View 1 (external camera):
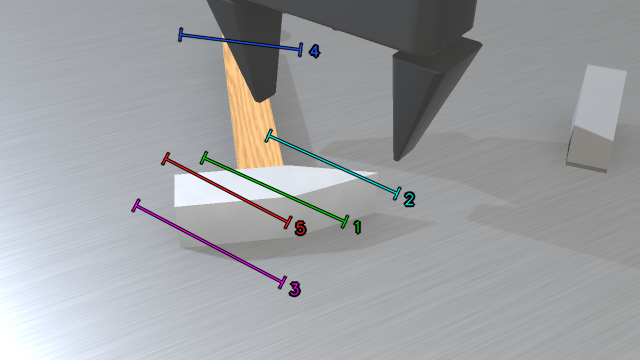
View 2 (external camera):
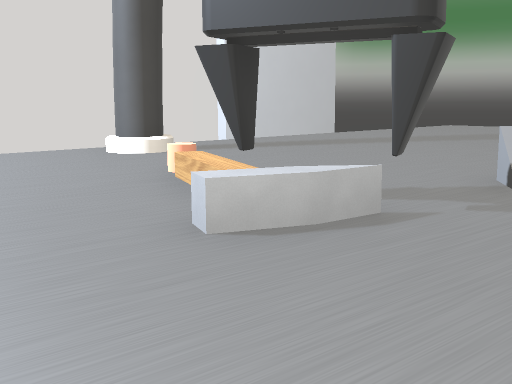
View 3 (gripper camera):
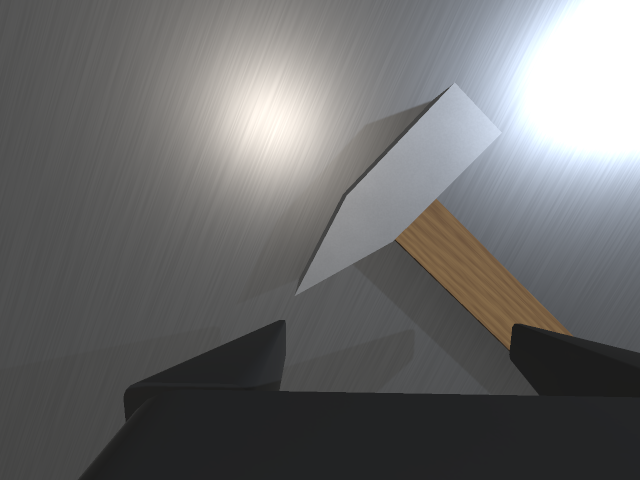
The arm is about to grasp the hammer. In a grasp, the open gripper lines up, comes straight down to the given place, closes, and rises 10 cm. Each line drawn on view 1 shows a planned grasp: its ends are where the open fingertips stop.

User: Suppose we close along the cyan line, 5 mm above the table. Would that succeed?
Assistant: No.
